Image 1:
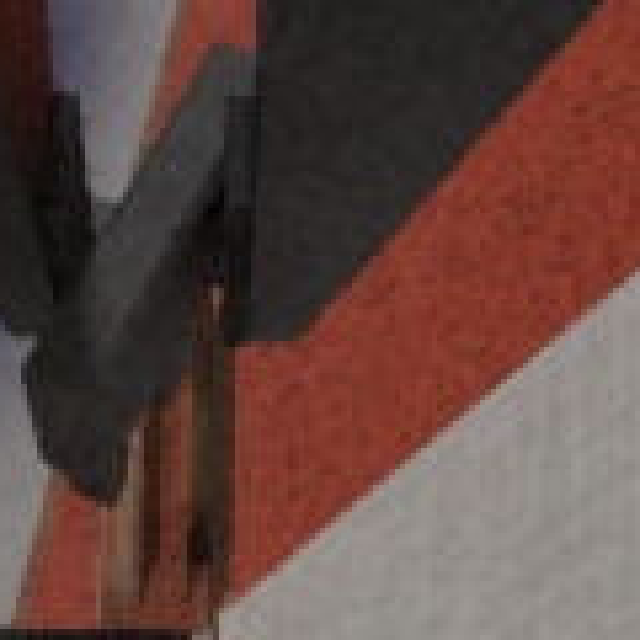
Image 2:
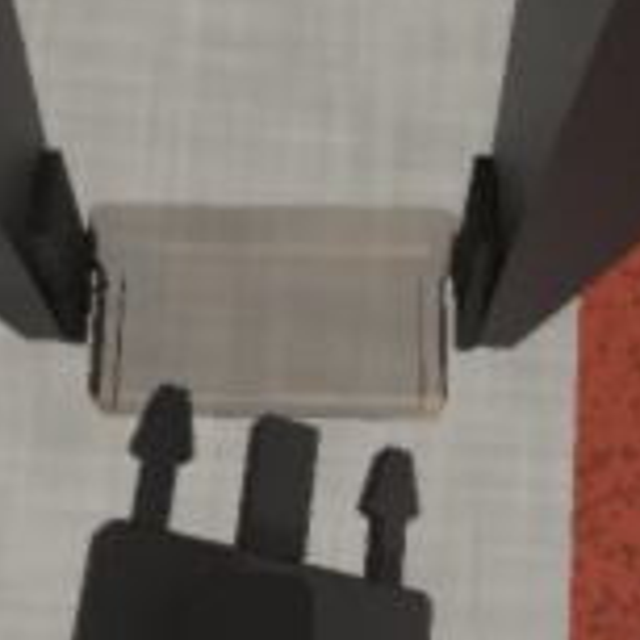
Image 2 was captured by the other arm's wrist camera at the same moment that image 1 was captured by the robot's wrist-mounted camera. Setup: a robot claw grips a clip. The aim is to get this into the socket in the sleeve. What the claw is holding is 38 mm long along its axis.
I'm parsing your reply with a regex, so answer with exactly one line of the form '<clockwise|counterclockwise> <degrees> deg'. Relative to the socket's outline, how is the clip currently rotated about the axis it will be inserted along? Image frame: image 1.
clockwise 24.9 deg

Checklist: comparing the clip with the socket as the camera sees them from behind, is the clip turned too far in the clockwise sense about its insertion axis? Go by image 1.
Yes

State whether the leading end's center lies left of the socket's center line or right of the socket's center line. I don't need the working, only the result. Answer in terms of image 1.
Left

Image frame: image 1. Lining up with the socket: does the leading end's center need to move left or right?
Right

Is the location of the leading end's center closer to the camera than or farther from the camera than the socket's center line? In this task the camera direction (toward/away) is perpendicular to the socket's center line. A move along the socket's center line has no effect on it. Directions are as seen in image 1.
Farther

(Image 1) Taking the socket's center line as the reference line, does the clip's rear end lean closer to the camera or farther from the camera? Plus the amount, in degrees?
Closer, 7.0 degrees

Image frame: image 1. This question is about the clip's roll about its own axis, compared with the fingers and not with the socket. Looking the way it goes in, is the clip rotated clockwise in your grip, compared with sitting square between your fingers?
Yes

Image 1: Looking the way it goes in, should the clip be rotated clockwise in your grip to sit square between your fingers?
No
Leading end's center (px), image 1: (163, 377)
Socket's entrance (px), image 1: (187, 408)
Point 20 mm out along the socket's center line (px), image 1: (217, 318)
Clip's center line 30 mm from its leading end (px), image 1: (157, 250)
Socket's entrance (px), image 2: (269, 408)
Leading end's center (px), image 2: (285, 423)
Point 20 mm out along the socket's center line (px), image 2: (264, 576)
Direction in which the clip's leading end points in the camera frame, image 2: [0.10, -0.87, 0.48]
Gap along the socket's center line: 2.7 mm
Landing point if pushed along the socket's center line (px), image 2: (286, 401)
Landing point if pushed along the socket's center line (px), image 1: (160, 389)

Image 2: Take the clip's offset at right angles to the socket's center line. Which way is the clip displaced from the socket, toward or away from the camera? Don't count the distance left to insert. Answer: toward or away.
toward

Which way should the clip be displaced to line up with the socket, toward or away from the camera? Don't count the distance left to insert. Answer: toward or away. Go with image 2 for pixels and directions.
away
